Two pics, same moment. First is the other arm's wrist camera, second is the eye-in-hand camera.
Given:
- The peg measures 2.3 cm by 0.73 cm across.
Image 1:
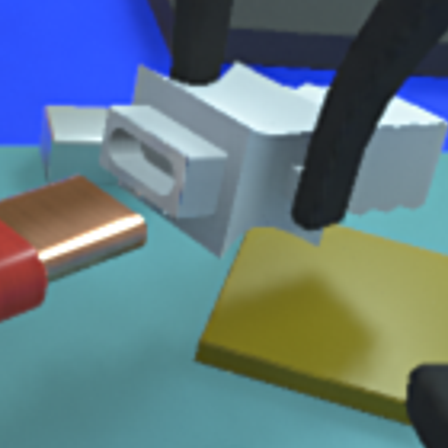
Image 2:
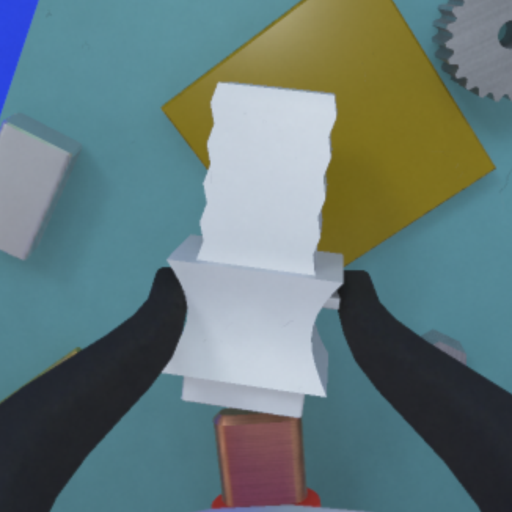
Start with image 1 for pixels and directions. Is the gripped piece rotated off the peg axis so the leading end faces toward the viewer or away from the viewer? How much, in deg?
away, 4 degrees
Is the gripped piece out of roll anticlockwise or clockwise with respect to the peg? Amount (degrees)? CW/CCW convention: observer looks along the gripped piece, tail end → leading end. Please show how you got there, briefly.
Across its leading end, its midline runs from (134, 191) to (146, 129)
Matched to the peg, that would run from (133, 190) to (148, 131)
So it's rolled about 6° clockwise
Final answer: clockwise, 6 degrees
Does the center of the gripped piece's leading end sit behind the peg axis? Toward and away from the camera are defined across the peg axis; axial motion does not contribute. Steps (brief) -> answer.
Image 1: leading end at (140, 161), peg at (114, 208)
Image 2: leading end at (244, 398), peg at (256, 409)
Let g be the gap along the axis, d the offset away from image 1's camera, and s the offset downward in image 1
s ≈ -7.2 mm
In image 1 it looks 8.0 mm out along the axis: 0.78 g - 0.62 d - 0.01 s = 8.0
In image 2 it looks 3.0 mm out along the axis: 0.85 g + 0.36 d + 0.39 s = 3.0
Solving: g = 8.0 mm, d = -2.7 mm
Final answer: no
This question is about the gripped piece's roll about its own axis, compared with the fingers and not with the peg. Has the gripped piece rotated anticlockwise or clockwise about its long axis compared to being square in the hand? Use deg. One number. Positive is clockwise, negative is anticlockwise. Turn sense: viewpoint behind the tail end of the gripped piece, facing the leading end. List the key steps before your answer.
Across its leading end, its midline runs from (134, 191) to (146, 129)
Square in the fingers, that would run from (133, 190) to (148, 131)
So it's rolled about 6° clockwise
Final answer: 6
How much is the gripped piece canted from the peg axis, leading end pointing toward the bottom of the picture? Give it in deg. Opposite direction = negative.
-12
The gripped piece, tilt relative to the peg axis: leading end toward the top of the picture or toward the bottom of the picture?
up
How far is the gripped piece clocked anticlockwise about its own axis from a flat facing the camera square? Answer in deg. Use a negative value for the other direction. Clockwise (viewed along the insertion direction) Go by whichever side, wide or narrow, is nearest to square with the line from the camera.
24
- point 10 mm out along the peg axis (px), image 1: (150, 195)
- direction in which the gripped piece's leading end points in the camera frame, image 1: [-0.83, 0.15, -0.54]
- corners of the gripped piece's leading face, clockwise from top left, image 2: (191, 379), (304, 396), (301, 418), (180, 400)
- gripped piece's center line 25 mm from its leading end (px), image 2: (255, 300)
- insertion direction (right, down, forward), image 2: [0.09, 0.93, 0.37]
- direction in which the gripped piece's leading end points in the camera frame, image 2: [-0.10, 0.96, 0.26]
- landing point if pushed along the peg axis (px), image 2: (246, 426)
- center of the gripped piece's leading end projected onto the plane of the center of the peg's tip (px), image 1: (111, 170)
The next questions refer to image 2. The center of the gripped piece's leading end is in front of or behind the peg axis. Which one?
in front
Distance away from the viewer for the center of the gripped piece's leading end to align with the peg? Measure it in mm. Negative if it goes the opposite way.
7.1
